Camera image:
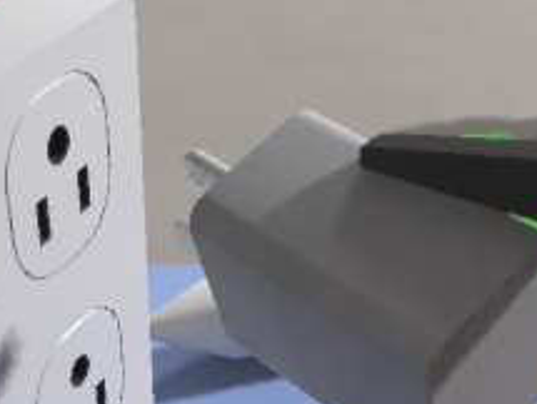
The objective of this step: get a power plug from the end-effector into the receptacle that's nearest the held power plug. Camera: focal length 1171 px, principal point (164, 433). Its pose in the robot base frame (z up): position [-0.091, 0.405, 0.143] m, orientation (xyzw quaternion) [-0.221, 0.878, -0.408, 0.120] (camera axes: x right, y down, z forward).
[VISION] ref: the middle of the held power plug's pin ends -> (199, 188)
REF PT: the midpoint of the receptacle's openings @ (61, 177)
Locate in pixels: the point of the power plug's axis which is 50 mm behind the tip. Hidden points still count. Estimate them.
(439, 336)
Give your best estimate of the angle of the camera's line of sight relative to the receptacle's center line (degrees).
59 degrees
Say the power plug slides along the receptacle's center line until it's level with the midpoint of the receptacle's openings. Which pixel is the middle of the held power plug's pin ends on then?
(73, 158)
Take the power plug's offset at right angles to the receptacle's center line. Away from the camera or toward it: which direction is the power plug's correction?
Toward the camera.
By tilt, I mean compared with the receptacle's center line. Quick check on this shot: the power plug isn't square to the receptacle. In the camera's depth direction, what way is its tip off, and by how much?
Away from the camera, 15°
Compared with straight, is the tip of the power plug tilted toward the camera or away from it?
The tip is tilted 15° away from the camera.
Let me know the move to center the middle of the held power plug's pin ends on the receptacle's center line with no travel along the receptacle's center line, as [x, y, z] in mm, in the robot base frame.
[0.0, 4.0, -1.7]
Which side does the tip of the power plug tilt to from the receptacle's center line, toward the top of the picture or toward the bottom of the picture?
up
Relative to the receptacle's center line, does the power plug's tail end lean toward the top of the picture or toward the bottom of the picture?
down
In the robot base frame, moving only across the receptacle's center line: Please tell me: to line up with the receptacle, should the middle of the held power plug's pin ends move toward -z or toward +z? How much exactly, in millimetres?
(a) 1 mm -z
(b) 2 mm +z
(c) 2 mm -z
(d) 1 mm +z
c
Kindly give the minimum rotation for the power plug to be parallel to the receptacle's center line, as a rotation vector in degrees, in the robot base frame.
[0, 4, 20]
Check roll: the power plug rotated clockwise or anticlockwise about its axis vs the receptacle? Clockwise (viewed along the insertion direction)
anticlockwise
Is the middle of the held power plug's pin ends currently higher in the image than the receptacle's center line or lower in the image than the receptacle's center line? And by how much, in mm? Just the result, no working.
higher, 4 mm
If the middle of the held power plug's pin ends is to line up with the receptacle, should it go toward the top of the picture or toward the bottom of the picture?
down
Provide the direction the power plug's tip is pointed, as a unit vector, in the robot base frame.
[0.93, -0.35, 0.07]
